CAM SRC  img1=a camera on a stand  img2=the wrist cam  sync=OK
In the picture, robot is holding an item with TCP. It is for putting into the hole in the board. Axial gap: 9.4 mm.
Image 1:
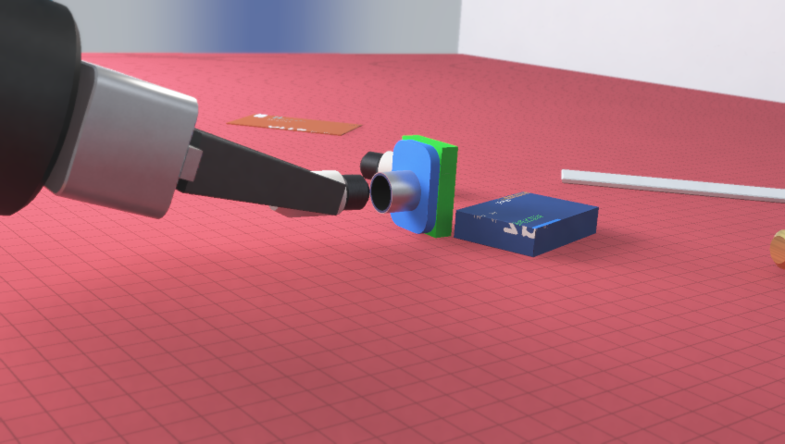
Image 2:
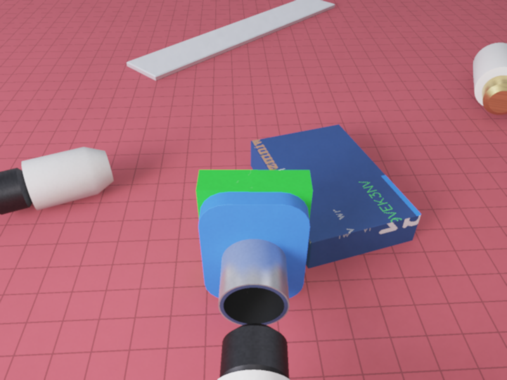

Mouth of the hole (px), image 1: (380, 192)
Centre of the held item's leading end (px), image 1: (363, 191)
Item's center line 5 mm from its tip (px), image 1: (353, 192)
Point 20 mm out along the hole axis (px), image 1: (341, 196)
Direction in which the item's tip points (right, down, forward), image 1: [0.83, -0.05, 0.56]
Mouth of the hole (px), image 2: (253, 306)
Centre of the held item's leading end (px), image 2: (254, 336)
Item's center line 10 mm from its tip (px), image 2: (254, 376)
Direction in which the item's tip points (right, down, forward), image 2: [0.01, -0.61, 0.79]
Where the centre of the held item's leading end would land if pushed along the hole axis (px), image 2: (254, 303)
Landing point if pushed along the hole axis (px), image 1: (381, 190)
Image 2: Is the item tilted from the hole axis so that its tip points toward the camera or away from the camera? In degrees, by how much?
2.1° away
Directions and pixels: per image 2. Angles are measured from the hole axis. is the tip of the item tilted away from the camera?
yes
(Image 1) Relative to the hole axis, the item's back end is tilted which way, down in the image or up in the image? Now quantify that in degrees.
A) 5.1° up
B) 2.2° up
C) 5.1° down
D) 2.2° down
B
